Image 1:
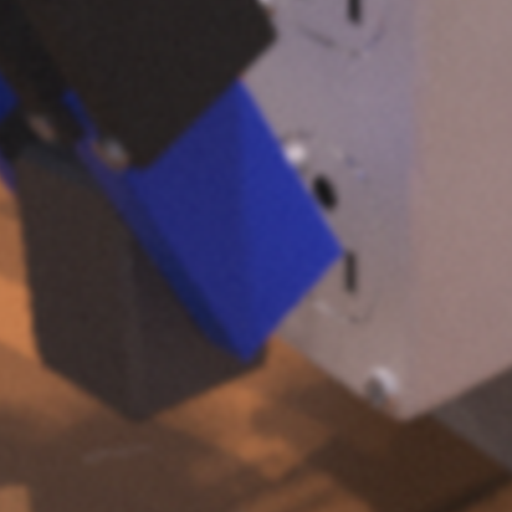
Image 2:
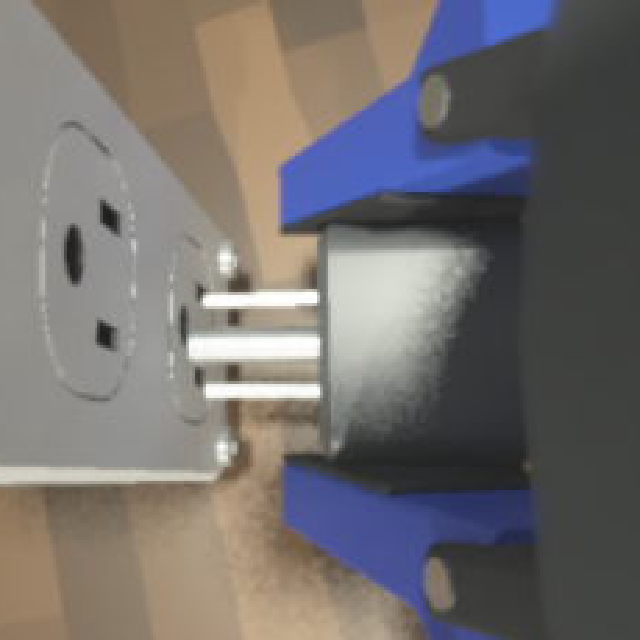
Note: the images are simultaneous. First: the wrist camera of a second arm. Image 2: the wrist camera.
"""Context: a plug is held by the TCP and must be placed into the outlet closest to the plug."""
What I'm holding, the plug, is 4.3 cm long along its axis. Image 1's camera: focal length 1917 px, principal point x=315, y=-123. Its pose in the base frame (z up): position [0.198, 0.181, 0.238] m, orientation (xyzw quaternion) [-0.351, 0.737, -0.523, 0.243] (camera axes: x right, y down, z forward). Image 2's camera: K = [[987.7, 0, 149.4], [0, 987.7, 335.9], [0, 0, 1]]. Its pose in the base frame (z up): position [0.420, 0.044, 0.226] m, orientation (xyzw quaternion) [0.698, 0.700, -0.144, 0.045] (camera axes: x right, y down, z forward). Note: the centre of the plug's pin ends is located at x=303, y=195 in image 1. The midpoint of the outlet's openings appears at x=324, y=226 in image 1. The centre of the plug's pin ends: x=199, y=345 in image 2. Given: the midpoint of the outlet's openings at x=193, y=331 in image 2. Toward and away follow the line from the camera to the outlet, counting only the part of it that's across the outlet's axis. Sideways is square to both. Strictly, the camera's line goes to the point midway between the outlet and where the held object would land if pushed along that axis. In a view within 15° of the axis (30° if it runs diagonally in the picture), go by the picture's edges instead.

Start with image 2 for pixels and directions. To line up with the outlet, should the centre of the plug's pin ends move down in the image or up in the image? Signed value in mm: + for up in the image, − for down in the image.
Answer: +2.1
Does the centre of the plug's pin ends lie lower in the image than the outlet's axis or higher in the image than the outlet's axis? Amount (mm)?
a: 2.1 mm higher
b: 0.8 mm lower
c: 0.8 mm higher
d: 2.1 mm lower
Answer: d
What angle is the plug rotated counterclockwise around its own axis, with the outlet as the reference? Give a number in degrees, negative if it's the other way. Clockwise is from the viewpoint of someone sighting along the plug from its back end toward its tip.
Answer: +8
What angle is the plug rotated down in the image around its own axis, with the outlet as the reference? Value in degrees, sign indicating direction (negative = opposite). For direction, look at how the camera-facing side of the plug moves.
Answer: +8
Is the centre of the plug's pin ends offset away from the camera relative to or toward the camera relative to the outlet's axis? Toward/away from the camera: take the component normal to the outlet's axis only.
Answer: toward
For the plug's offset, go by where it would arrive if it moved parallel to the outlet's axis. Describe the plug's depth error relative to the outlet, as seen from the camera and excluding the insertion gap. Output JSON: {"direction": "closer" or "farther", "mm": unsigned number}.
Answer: {"direction": "closer", "mm": 5.2}
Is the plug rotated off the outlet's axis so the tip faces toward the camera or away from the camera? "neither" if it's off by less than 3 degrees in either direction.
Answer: neither
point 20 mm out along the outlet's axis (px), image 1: x=221, y=269
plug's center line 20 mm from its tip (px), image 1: x=199, y=235
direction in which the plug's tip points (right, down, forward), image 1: [0.77, -0.20, 0.61]
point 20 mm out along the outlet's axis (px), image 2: x=333, y=329
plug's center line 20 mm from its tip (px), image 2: x=344, y=343
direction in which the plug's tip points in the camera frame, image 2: [-0.96, 0.02, 0.27]
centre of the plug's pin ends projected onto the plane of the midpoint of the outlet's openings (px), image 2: x=185, y=346
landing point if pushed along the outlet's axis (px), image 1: x=313, y=192
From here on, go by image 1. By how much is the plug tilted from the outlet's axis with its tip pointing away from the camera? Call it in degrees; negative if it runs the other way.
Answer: 0
